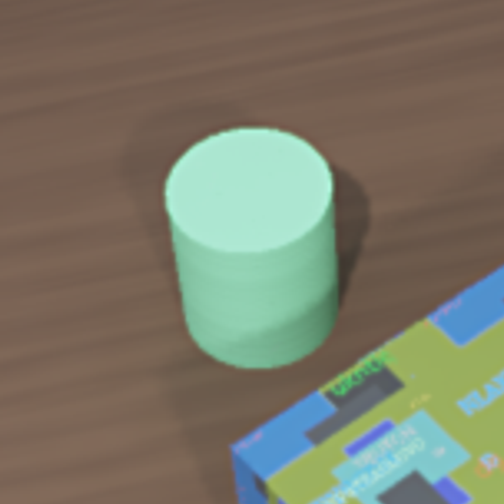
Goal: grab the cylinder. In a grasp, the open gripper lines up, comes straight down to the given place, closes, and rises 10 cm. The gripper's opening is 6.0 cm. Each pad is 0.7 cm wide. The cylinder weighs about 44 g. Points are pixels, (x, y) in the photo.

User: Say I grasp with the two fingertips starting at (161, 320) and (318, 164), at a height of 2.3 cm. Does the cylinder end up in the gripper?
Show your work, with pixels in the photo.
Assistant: Way in: clear.
The fingers overlap it by 2.0 cm from their tips.
Width at the pads: 3.7 cm
Once gripped, the pads press on it head-on.
Weight: about 44 g
Center of mass: (255, 250), 0.4 cm horizontally from the middle of where it's gripped
The pads can hold that.
Answer: Yes
